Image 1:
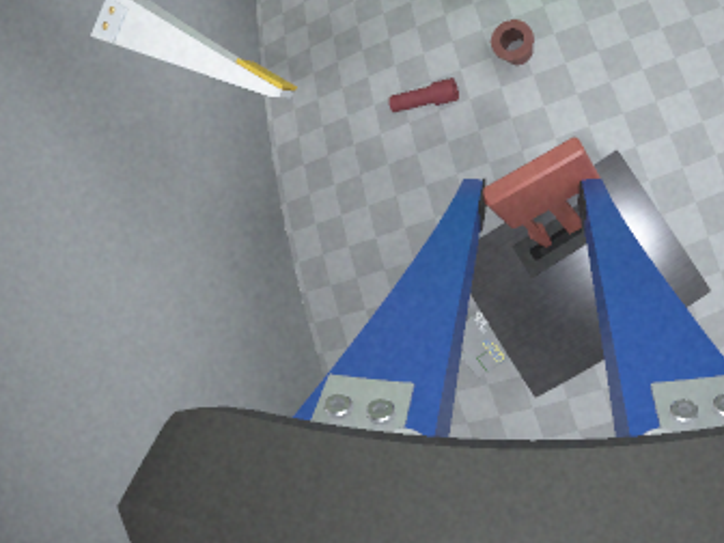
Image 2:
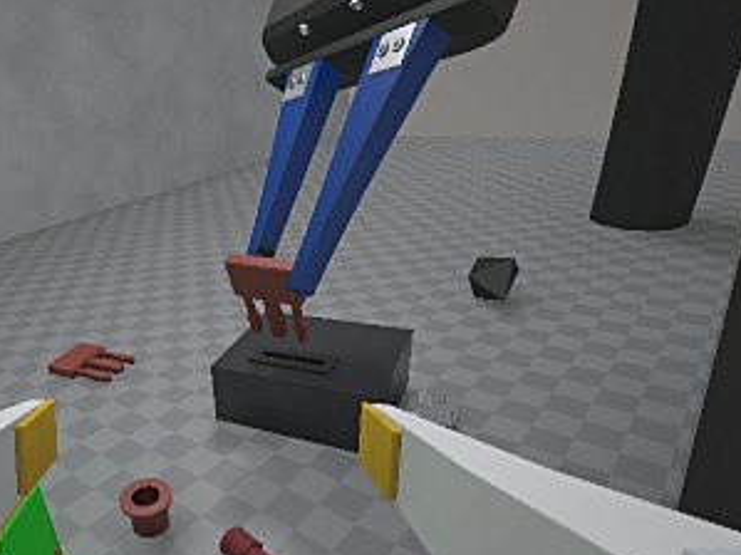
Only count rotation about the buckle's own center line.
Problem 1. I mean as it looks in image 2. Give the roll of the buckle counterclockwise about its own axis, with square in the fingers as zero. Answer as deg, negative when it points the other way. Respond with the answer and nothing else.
22.5
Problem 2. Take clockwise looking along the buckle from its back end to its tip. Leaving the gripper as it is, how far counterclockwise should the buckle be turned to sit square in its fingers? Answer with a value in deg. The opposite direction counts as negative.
-22.5
